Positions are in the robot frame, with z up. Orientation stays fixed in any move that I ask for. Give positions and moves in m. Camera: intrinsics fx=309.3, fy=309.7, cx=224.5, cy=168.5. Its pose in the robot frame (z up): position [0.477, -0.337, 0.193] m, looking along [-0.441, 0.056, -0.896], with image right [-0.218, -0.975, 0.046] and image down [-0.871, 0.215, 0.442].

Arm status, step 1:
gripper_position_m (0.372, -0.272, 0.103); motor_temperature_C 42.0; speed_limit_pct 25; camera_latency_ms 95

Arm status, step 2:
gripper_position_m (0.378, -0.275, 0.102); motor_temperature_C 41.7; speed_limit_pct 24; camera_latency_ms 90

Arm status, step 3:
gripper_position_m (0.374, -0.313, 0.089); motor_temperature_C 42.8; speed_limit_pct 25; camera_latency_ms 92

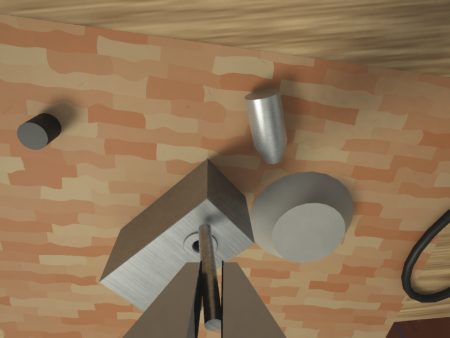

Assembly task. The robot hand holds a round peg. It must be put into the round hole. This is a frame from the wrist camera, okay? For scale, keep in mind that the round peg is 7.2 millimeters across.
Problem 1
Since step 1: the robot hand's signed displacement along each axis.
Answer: (0.002, -0.041, -0.014)
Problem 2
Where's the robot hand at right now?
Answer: (0.374, -0.313, 0.089)
